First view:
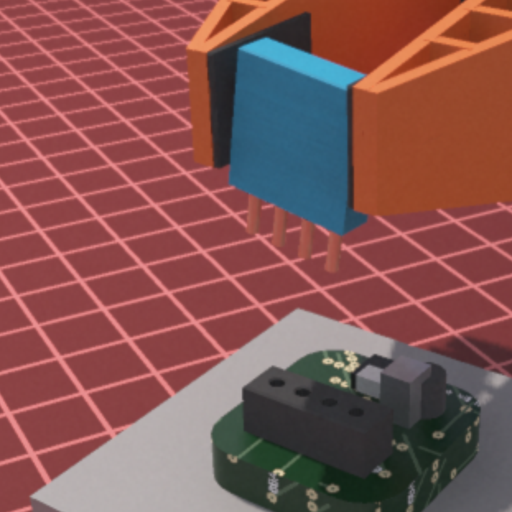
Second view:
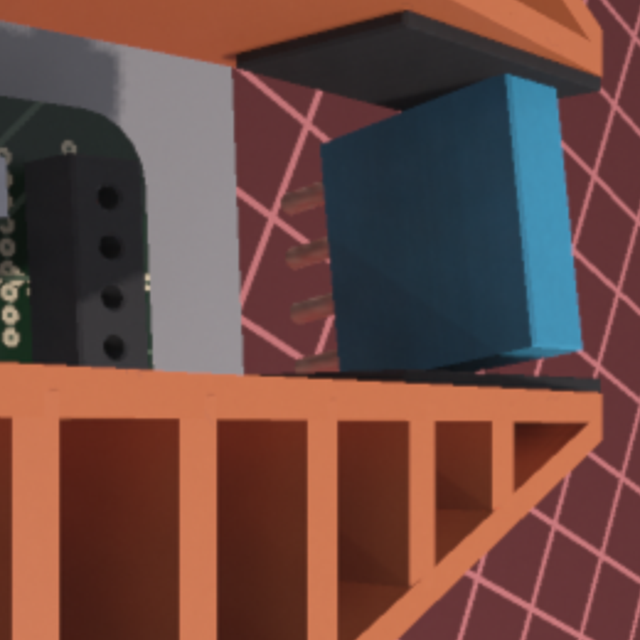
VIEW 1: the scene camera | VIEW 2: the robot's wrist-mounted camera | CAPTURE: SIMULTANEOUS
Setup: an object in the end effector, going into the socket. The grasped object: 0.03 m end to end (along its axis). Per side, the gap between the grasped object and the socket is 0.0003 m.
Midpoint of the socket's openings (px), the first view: (316,396)
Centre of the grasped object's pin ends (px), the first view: (291,249)
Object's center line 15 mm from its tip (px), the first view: (301,160)
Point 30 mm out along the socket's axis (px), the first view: (314,225)
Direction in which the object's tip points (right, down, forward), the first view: [-0.08, 0.85, 0.52]
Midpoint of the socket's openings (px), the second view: (112,272)
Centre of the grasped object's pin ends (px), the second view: (296,286)
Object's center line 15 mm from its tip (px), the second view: (411,252)
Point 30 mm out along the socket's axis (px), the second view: (311,248)
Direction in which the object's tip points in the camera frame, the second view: [-0.76, 0.13, 0.64]
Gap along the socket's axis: 26 mm
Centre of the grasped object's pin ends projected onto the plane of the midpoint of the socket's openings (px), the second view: (128,302)
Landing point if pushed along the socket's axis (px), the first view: (294,395)
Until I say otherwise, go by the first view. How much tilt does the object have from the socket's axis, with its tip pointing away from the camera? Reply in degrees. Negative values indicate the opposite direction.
4
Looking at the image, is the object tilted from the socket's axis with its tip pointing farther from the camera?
Yes
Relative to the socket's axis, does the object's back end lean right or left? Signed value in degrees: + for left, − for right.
-6
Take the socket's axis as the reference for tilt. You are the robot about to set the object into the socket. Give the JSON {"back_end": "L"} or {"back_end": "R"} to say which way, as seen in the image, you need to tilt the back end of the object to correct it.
{"back_end": "L"}
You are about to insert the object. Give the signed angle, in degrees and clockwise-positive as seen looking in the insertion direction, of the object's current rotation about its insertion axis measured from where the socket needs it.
+3°
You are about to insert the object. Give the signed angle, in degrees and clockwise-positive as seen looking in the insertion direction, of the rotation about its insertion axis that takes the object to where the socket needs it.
-3°
